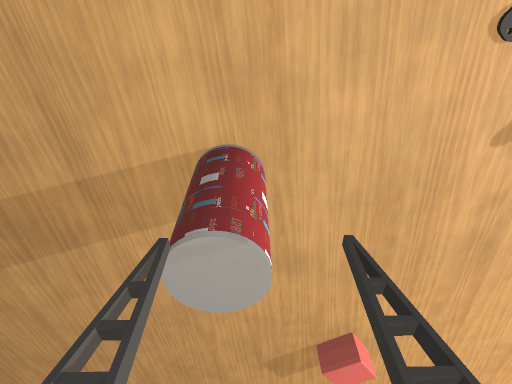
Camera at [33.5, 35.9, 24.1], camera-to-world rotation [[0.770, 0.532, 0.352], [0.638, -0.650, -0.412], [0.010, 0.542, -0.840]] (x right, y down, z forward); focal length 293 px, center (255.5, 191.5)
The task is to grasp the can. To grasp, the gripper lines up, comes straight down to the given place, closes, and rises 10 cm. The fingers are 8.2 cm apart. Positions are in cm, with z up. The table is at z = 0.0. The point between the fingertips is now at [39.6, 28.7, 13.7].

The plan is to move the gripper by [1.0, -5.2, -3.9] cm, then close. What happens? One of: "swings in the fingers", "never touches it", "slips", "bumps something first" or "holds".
holds

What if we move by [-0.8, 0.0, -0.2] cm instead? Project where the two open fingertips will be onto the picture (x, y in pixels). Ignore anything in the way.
[154, 231] and [329, 228]

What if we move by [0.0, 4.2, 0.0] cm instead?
[221, 184] and [419, 181]

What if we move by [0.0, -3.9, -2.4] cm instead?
[145, 253] and [282, 251]

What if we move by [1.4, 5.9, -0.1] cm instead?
[273, 174] and [473, 171]
